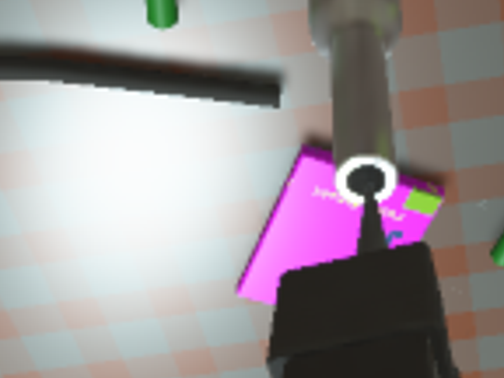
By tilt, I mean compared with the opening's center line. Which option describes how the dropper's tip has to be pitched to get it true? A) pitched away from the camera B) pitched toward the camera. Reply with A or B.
B
